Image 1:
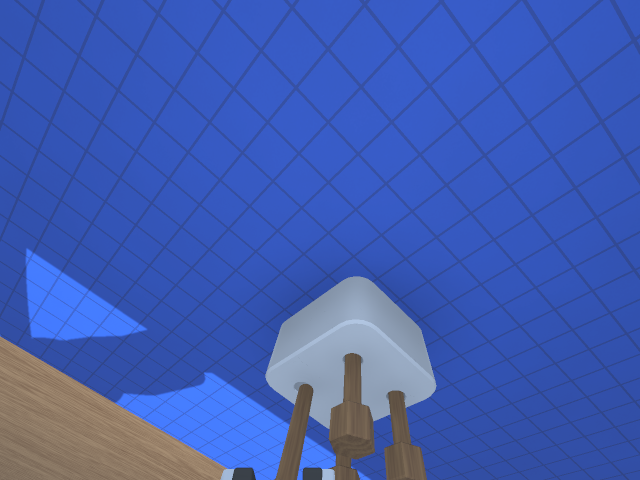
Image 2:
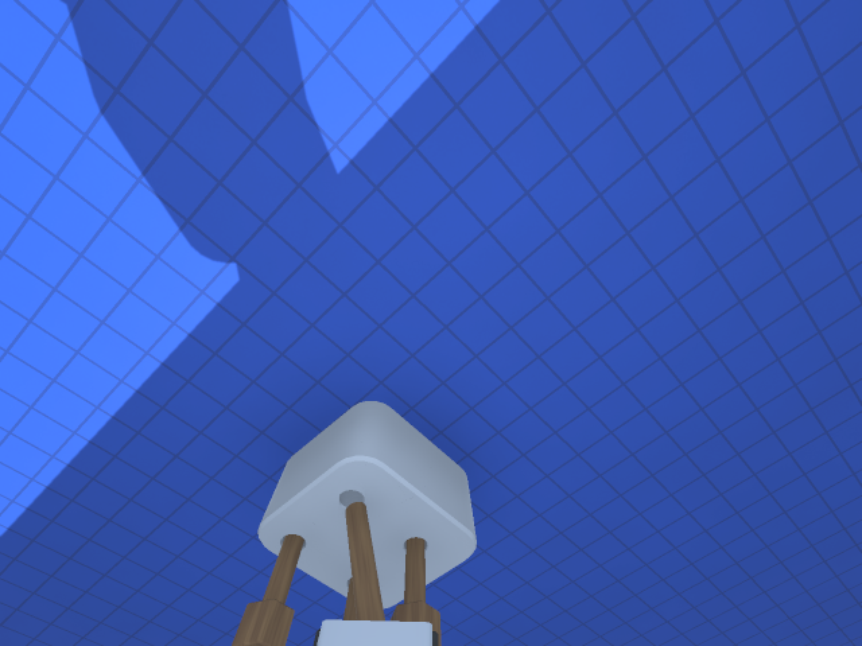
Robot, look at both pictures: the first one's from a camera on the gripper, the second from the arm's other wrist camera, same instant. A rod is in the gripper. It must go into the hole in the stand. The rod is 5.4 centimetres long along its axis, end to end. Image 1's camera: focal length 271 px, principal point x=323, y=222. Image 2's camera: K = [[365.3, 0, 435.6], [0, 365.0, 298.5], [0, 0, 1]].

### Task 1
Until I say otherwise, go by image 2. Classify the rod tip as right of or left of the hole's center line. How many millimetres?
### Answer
2 mm right

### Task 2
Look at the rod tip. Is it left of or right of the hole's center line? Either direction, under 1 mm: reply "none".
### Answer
right

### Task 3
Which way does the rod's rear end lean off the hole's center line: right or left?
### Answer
right

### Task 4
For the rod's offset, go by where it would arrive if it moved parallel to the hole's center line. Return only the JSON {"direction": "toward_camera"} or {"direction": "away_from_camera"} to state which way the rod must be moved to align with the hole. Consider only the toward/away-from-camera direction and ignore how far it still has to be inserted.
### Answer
{"direction": "toward_camera"}
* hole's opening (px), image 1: x=302, y=388
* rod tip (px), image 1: x=306, y=390
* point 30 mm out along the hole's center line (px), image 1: x=288, y=464
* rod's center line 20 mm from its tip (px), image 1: x=297, y=429
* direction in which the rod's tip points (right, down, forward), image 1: [0.11, -0.16, 0.98]
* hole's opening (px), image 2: x=351, y=500
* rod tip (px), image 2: x=355, y=509
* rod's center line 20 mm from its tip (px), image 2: x=363, y=569
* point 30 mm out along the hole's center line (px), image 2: x=331, y=599
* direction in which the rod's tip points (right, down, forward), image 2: [-0.31, -0.35, 0.88]
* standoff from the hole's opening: 2 mm
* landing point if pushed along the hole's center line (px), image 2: x=356, y=504
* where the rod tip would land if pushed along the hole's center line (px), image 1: x=306, y=386
